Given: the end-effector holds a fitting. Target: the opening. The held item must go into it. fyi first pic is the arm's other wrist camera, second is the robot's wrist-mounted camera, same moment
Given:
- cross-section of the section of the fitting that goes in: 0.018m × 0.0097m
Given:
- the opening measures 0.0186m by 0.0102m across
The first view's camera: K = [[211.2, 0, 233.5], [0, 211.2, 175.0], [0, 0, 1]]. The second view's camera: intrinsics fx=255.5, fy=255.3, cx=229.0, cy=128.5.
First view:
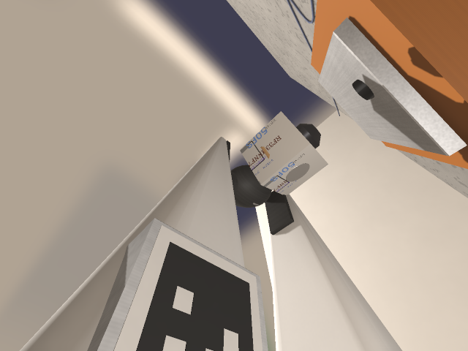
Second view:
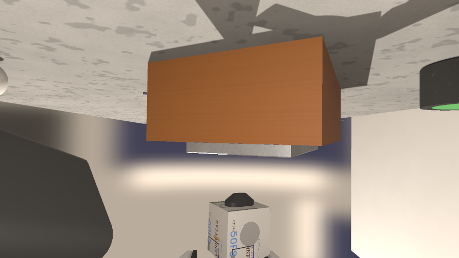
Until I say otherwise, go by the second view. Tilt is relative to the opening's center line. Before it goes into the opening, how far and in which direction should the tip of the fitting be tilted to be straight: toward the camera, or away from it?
2° toward the camera
